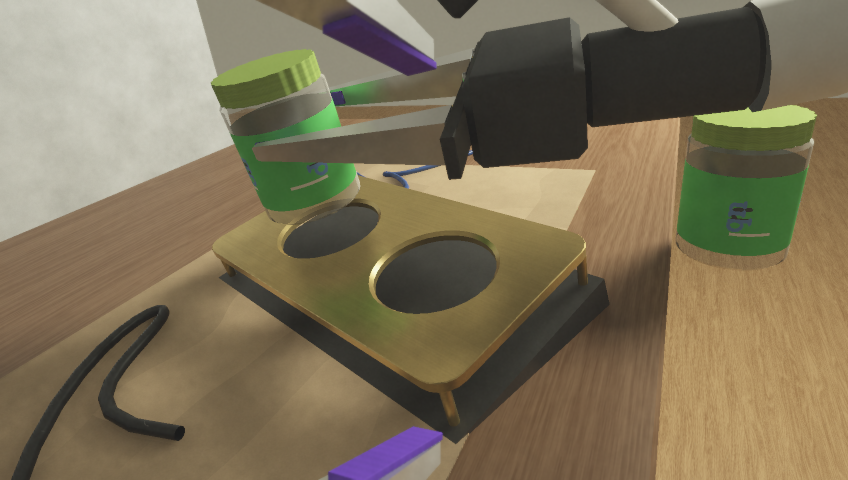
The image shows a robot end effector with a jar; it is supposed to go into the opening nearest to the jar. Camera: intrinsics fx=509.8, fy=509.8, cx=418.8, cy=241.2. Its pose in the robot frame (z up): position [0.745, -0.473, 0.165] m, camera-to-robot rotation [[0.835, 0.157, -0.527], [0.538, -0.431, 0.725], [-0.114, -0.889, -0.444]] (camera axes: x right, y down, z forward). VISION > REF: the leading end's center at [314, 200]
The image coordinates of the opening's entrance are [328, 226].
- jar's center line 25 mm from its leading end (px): [300, 164]
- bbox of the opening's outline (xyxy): [280, 199, 377, 256]
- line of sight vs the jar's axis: 66°
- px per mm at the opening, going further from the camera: 0.7
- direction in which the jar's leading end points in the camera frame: [0.23, 0.82, 0.53]
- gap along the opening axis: 20 mm
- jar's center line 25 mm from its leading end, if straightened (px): [300, 164]
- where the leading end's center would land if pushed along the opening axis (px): [325, 226]
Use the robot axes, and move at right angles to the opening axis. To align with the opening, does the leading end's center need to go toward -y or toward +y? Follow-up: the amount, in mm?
1 mm +y
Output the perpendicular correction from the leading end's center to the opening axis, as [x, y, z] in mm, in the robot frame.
[2.5, 1.0, 0.2]
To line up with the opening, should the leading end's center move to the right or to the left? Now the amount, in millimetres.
2 mm right
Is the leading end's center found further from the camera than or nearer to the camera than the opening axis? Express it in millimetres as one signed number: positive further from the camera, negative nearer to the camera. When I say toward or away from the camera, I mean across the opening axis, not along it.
1
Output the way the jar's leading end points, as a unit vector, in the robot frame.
[0.04, 0.15, -0.99]
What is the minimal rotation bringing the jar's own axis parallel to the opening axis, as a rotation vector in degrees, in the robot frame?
[0, 0, 0]
